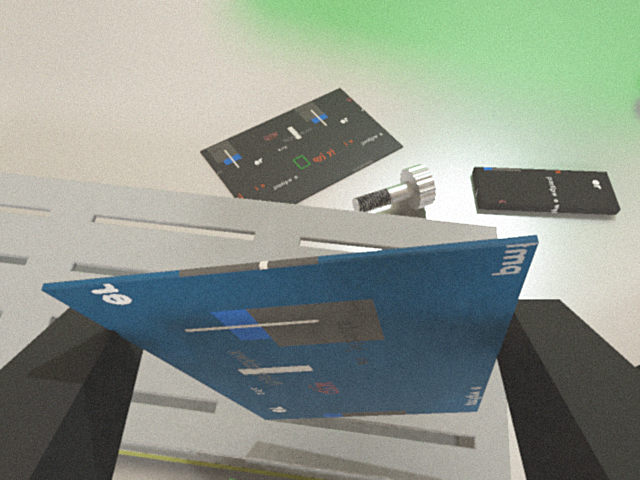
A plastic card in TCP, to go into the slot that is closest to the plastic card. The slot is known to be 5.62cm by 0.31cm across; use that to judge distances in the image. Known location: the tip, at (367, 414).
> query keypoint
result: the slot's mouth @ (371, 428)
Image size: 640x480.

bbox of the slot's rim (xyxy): [269, 409, 475, 448]
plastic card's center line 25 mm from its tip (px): (352, 392)
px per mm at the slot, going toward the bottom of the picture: 3.9
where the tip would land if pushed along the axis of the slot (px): (363, 422)
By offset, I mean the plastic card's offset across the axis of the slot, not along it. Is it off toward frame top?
Yes
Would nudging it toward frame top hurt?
Yes
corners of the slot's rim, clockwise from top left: (271, 409), (474, 436), (475, 448), (269, 420)
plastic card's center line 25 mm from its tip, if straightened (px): (377, 392)
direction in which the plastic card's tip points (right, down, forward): [0.21, 0.48, 0.85]
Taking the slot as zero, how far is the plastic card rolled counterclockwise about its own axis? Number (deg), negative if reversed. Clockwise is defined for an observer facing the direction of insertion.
+7
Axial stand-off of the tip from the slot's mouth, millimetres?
Unclear when looking along the axis: roughly 5 to 21 mm. A side view would help.
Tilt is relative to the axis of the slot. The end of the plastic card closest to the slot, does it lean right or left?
It leans right.
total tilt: 12°
